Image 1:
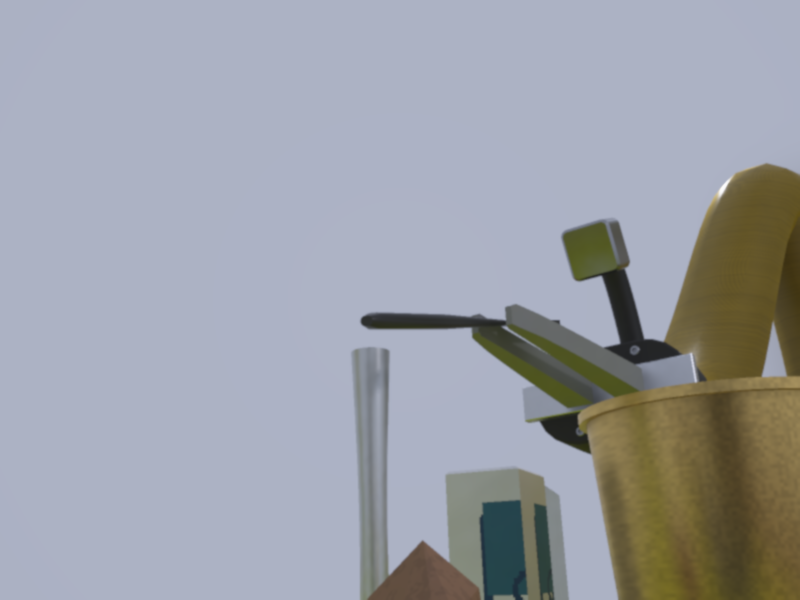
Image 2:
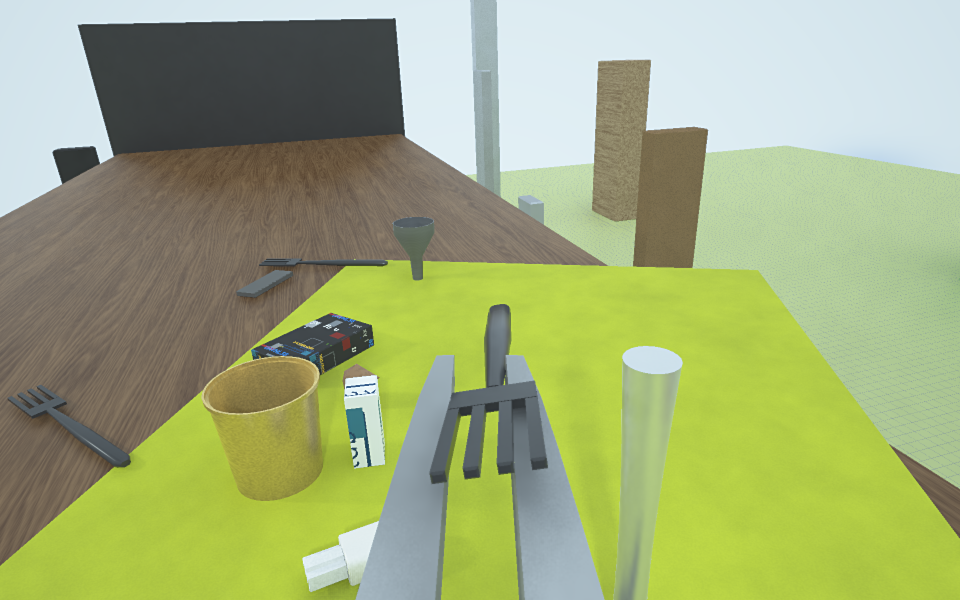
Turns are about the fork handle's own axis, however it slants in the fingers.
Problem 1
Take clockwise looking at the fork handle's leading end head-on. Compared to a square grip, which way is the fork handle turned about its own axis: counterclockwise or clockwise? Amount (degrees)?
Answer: Clockwise, 10°
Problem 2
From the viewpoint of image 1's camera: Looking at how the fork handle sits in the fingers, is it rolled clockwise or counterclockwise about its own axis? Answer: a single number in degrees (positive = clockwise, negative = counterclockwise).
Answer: 10
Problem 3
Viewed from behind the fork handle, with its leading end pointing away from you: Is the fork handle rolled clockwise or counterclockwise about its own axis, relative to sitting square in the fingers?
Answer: Counterclockwise
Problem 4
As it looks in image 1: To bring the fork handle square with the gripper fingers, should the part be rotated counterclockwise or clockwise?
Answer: Counterclockwise
